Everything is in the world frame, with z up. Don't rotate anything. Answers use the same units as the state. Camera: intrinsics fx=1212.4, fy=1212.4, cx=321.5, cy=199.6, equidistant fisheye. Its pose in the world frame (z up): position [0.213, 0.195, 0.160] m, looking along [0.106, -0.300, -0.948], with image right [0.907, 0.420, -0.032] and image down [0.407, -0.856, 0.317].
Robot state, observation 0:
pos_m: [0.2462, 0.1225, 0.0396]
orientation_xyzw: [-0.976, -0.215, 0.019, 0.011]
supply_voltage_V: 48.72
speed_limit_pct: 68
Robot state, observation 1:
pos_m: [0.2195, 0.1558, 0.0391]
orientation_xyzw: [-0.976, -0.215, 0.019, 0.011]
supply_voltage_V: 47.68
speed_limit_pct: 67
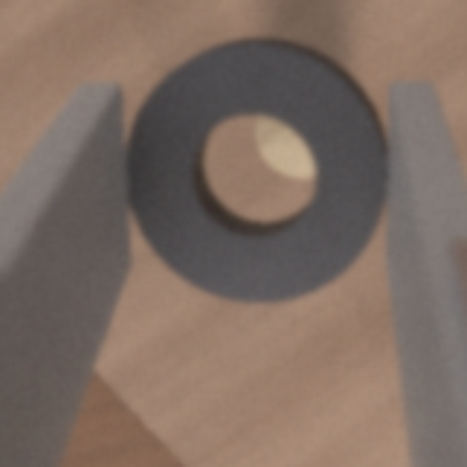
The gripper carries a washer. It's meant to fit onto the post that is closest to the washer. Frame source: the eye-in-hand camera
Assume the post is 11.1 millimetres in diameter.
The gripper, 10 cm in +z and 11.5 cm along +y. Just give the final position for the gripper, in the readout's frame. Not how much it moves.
[0.2195, 0.2708, 0.1391]

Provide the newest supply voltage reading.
47.68 V

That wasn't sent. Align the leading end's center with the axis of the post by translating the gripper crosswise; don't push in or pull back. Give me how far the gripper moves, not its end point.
[0.0033, 0.0018, 0.0000]
